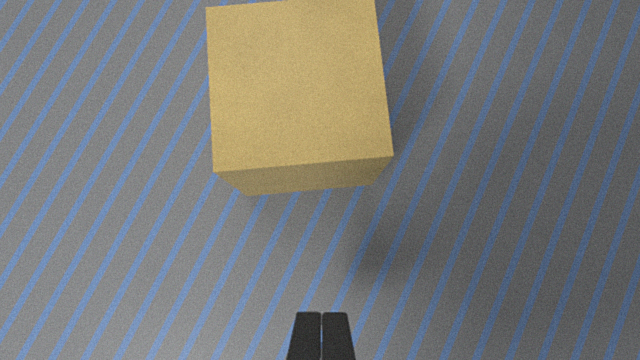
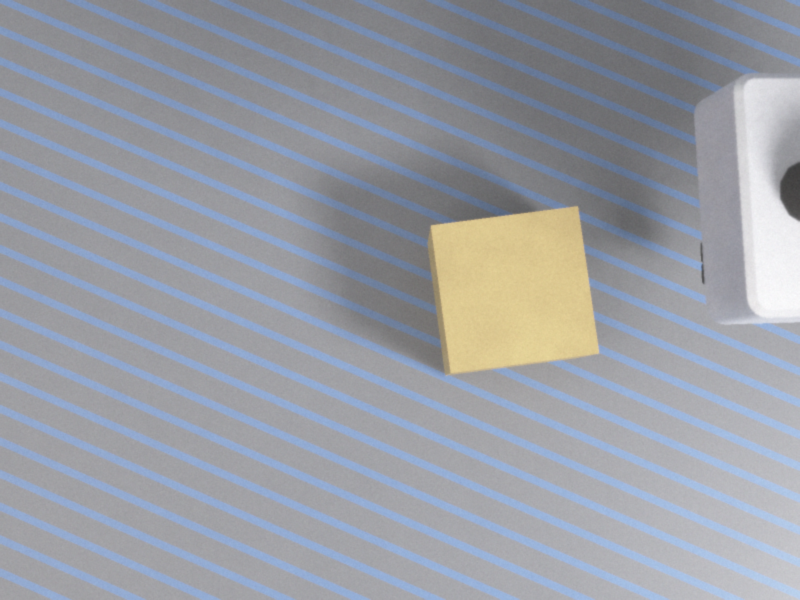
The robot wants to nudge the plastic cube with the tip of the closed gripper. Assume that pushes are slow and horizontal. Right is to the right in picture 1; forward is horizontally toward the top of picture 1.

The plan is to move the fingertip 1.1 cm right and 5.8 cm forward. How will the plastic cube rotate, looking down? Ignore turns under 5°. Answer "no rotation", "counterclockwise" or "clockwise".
counterclockwise

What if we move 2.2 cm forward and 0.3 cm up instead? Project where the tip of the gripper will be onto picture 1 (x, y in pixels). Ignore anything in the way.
(321, 251)

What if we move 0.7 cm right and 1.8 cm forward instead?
(346, 266)

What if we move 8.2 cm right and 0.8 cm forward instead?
(627, 306)

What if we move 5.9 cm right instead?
(544, 337)
